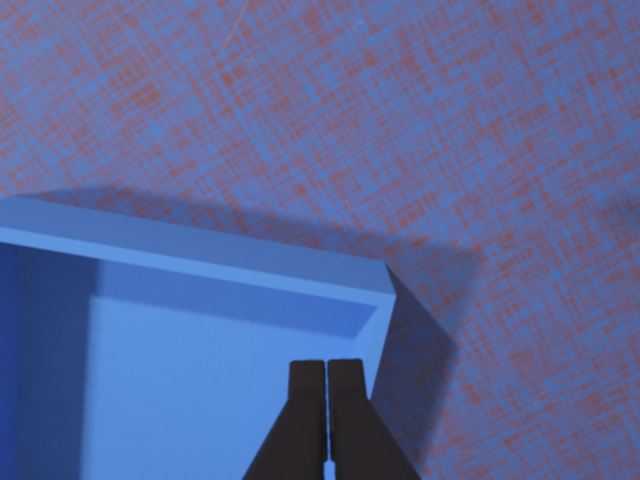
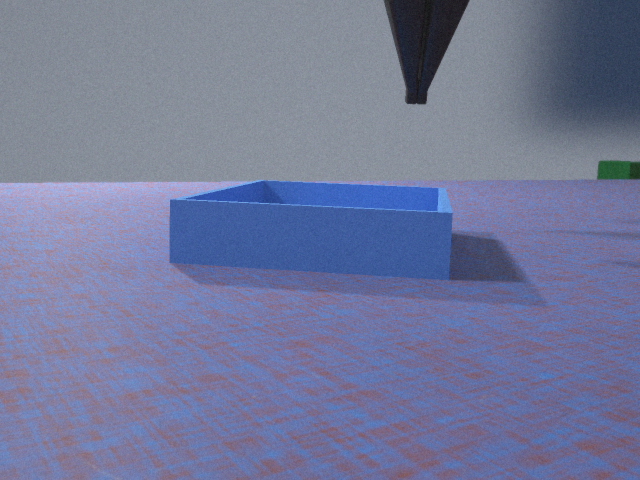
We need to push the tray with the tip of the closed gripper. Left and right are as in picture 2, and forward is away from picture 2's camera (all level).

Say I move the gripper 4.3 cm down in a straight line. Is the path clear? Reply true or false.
true
